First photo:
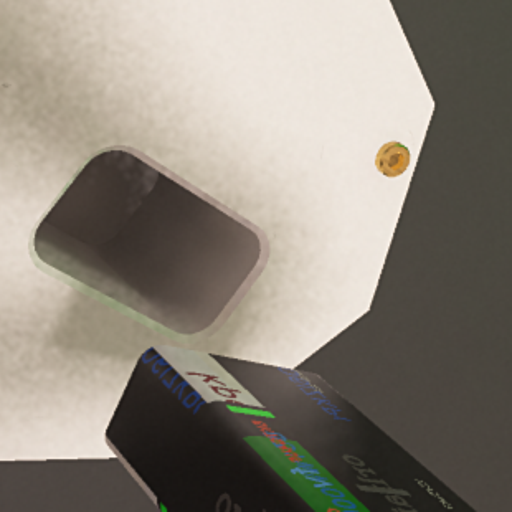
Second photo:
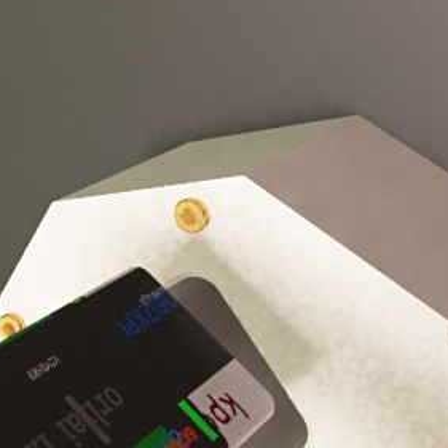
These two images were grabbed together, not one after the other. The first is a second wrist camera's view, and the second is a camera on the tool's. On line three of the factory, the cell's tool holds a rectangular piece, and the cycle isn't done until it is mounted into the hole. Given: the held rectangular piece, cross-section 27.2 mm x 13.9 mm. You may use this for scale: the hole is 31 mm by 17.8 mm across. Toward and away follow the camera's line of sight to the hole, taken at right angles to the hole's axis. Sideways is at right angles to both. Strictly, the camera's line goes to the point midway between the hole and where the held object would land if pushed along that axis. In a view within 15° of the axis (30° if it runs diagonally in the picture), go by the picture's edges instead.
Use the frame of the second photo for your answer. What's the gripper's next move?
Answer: Turn the rectangular piece 14° clockwise, as seen from its tail end. Shift the rectangular piece 5 mm down in the image and 12 mm away from the camera. Then push it straight in.
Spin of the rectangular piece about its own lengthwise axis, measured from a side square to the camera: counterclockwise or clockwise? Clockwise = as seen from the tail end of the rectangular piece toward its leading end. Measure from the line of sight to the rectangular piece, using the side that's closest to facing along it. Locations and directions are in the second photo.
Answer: counterclockwise
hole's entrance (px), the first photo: (157, 248)
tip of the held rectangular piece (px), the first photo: (220, 409)
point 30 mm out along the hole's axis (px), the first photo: (256, 334)
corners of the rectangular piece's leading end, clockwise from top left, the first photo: (146, 341), (328, 375), (285, 470), (97, 448)
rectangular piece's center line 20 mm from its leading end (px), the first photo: (294, 484)
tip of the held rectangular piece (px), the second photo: (177, 360)
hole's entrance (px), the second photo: (214, 377)
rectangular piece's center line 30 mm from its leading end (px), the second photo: (73, 438)
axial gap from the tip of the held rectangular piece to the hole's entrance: 24 mm
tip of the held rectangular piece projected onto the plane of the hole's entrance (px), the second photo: (243, 311)
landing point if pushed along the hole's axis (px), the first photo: (144, 334)
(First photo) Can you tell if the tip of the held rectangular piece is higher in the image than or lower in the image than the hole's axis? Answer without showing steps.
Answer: lower
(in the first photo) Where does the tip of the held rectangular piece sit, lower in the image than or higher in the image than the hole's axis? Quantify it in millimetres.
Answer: lower, 9 mm
